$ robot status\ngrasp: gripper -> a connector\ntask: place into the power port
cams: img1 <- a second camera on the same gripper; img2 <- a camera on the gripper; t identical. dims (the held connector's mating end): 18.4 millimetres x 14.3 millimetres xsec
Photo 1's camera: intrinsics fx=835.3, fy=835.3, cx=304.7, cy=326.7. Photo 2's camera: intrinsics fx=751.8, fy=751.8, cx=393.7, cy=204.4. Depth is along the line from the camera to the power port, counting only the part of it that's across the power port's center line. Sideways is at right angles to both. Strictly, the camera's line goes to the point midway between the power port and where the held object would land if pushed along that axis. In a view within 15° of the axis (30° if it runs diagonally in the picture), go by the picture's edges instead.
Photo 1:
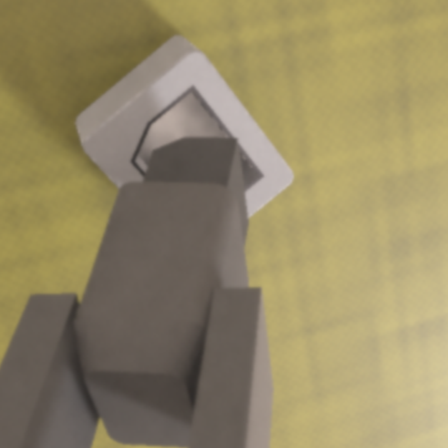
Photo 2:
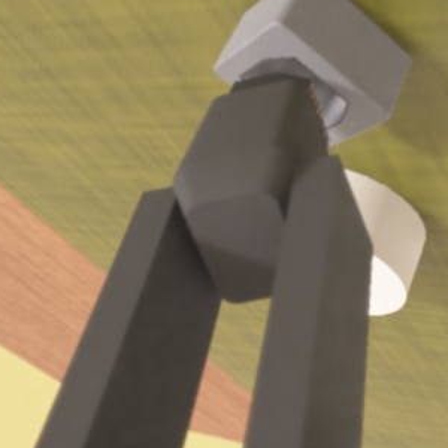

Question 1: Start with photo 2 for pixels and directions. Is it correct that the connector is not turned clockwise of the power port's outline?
No
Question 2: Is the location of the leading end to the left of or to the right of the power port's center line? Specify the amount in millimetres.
1 mm left
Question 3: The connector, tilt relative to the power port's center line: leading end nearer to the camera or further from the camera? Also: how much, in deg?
32° further
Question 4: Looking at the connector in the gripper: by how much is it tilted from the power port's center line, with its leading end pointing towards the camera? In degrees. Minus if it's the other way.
-32
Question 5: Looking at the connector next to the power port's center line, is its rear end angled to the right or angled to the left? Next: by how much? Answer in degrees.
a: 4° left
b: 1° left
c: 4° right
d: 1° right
c
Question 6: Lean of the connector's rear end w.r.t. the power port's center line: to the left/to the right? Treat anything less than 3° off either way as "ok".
right
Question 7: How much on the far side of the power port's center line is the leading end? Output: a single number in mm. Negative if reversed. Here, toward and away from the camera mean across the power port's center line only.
-1
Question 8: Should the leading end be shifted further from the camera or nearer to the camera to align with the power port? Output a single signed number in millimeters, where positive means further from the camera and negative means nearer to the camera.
+1
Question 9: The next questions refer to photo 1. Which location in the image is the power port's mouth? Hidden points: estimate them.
[193, 162]
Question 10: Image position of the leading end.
[201, 180]
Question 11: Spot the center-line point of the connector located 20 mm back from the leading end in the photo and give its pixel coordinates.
[180, 267]
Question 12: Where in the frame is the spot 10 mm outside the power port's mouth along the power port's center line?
[205, 179]
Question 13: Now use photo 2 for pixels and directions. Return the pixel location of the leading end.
[285, 116]
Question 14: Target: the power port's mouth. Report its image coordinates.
[299, 94]
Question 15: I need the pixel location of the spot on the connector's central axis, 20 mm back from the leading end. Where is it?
[271, 164]
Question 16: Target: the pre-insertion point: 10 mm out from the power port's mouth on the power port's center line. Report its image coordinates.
[280, 132]
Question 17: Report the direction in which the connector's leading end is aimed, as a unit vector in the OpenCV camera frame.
[-0.01, -0.51, 0.86]
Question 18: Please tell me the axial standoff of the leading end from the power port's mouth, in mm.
7
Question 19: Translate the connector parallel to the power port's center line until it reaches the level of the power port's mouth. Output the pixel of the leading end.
[298, 90]
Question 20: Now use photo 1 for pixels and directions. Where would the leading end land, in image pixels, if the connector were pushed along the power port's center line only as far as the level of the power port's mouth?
[193, 168]
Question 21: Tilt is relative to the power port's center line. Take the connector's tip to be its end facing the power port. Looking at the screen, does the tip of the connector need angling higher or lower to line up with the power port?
Lower
